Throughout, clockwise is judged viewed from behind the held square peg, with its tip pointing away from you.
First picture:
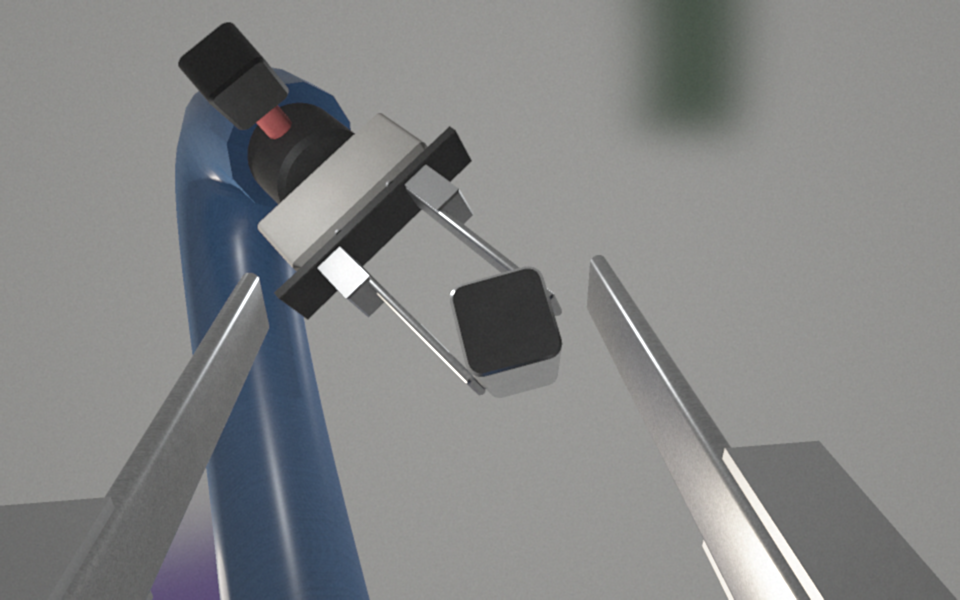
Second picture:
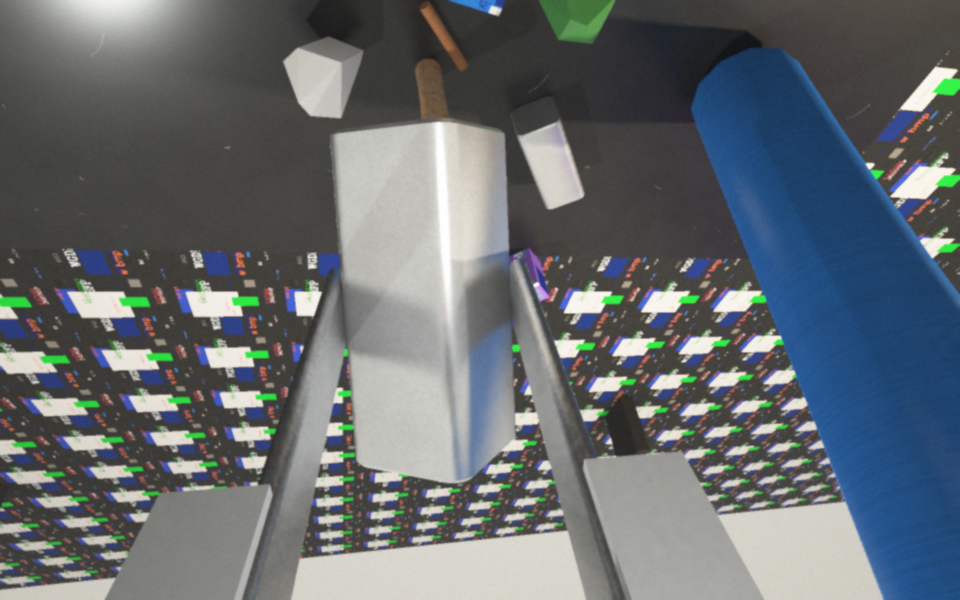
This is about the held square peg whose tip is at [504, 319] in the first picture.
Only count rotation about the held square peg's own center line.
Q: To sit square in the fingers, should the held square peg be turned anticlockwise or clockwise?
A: Clockwise
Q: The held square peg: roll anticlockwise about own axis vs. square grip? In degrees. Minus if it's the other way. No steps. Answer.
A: +31
